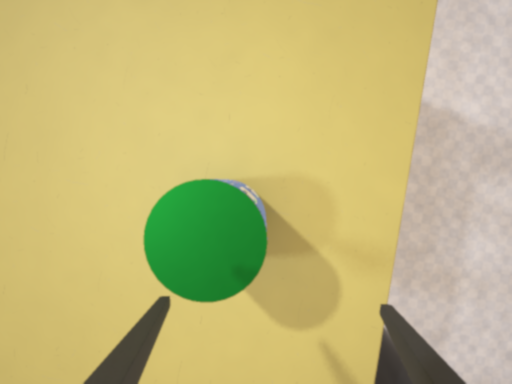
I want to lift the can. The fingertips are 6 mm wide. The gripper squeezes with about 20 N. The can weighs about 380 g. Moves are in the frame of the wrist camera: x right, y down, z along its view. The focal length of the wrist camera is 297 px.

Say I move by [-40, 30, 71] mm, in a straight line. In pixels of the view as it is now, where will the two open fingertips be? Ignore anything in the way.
[142, 305] and [278, 310]

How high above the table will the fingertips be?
85 mm

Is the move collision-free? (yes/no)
yes
